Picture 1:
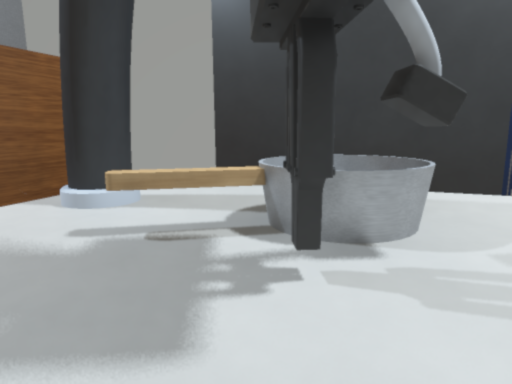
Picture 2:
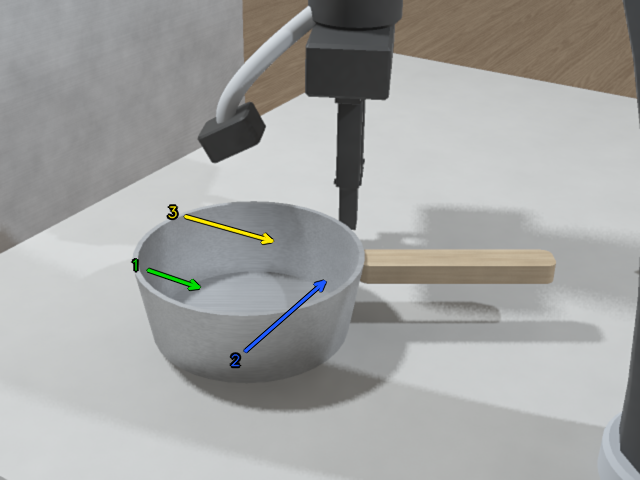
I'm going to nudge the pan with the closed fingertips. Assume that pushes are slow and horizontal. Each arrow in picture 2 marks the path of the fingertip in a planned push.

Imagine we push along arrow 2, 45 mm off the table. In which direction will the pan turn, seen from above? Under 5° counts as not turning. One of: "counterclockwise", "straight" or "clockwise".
counterclockwise
